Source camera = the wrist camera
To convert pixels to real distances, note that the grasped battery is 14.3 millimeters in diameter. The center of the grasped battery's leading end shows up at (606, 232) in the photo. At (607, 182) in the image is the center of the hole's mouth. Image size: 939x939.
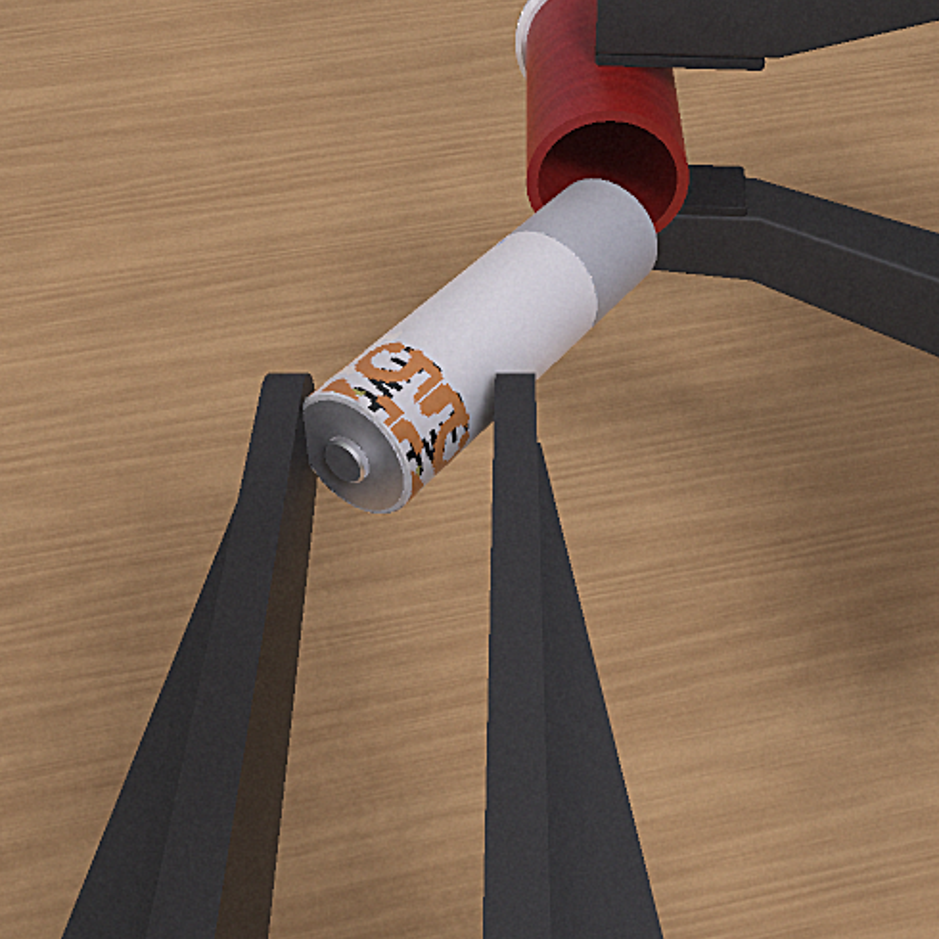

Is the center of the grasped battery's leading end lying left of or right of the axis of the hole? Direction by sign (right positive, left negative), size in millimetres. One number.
-0.5

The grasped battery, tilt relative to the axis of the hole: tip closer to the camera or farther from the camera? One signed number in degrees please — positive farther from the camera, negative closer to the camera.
7

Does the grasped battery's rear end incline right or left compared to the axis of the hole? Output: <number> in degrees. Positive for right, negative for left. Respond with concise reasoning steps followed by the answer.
Tip at (606, 232)
50 mm back along its center line: (350, 456)
If it were straight, that would be at (628, 531)
The difference has a component of 274.3 px left
At about 10.32 px/mm, that's 274.3 / 10.32 = 26.6 mm
Its rear end leans asin(26.6 / 50) = 32° that way, so its tip points right
Answer: -32

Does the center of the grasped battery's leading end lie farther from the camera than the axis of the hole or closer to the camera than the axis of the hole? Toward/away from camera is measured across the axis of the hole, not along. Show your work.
Tip at (606, 232), hole at (607, 182)
Gap along the axis ≈ 4.3 mm
Pushed straight in, it lands at (605, 211)
Its miss has a component of 29.2 px farther from the camera
Scale that way ≈ 6.95 px/mm
Offset = 29.2 / 6.95 = 4.2 mm
Answer: farther

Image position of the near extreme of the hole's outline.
(602, 121)

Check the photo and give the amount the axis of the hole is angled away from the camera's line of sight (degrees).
33

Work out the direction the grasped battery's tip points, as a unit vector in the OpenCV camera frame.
[0.54, -0.52, 0.66]

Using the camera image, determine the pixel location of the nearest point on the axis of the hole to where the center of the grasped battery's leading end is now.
(609, 202)
